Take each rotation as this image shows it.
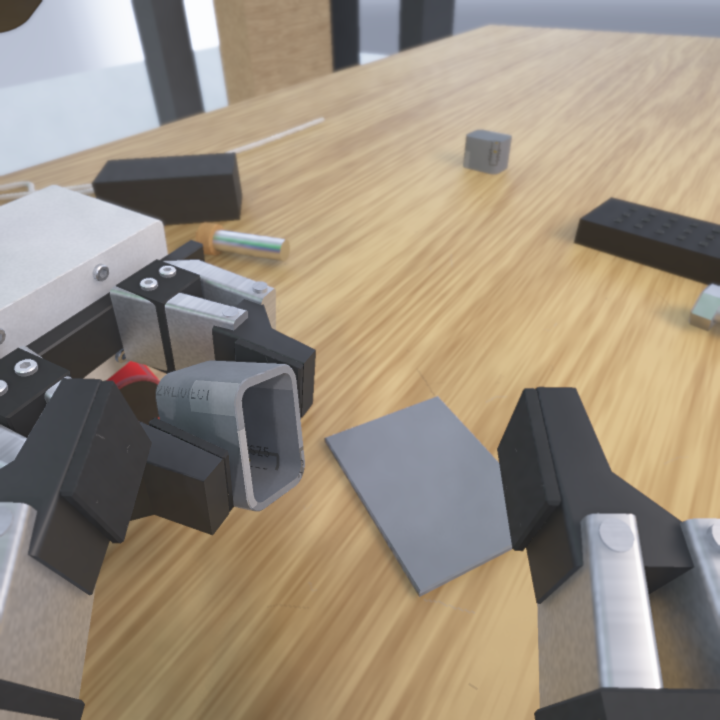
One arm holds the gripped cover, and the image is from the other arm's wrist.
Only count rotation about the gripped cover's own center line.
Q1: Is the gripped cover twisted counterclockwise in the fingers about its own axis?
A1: No

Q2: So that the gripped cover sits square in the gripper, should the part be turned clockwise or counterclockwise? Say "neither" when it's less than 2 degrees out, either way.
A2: Counterclockwise
